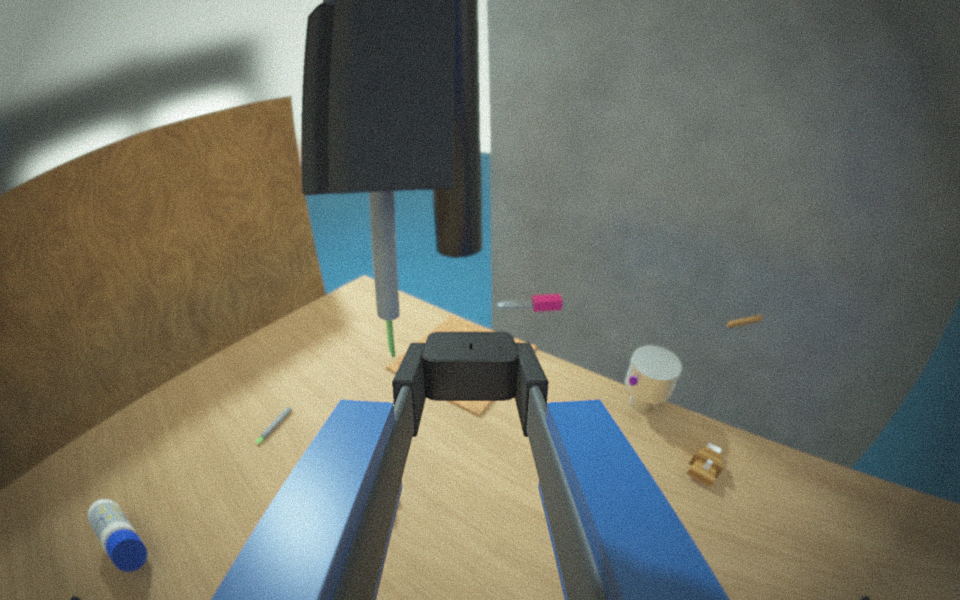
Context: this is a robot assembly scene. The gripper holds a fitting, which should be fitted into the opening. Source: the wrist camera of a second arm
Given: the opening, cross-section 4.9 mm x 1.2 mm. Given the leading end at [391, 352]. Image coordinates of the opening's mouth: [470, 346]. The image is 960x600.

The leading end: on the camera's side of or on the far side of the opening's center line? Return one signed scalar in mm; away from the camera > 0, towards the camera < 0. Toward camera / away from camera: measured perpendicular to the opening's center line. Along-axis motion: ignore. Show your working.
Leading end at [391, 352], opening at [470, 346]
Gap along the axis ≈ 24.0 mm
Pushed straight in, it lands at [402, 447]
Its miss has a component of 95.5 px towards the camera
Scale that way ≈ 1.81 px/mm
Offset = 95.5 / 1.81 = 52.8 mm
So: -52.8
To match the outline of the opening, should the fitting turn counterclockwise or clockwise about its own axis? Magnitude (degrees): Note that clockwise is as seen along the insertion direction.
Clockwise, 21°
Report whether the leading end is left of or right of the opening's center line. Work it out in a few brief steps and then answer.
Leading end at [391, 352], opening at [470, 346]
Gap along the axis ≈ 24.0 mm
Pushed straight in, it lands at [402, 447]
Its miss has a component of 69.5 px left
Scale that way ≈ 3.52 px/mm
Offset = 69.5 / 3.52 = 19.7 mm
So: Left
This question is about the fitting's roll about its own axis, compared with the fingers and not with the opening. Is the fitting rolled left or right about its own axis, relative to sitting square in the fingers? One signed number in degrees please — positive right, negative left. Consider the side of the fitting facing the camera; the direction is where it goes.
-23
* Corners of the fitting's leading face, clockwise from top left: [388, 348], [391, 347], [395, 357], [391, 357]
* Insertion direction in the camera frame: [0.00, 0.96, 0.28]
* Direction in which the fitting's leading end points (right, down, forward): [0.00, 0.95, 0.30]
